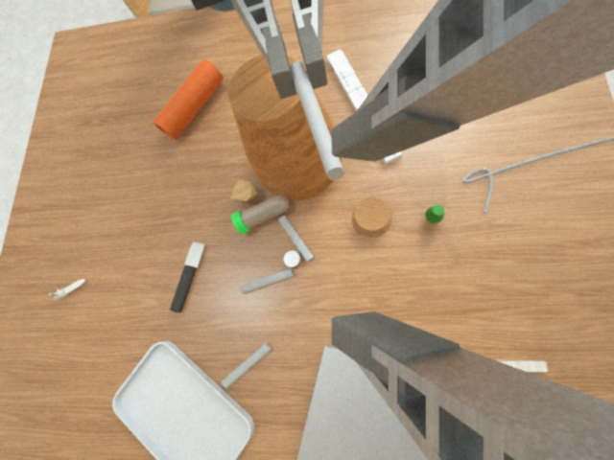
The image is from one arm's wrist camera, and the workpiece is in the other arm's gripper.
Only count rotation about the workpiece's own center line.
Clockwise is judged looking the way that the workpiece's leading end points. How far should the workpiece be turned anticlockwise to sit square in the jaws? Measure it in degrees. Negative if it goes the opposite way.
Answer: 7.5
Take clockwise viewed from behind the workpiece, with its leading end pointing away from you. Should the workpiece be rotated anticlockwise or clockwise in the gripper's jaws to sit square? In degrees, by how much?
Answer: 7.5 degrees anticlockwise
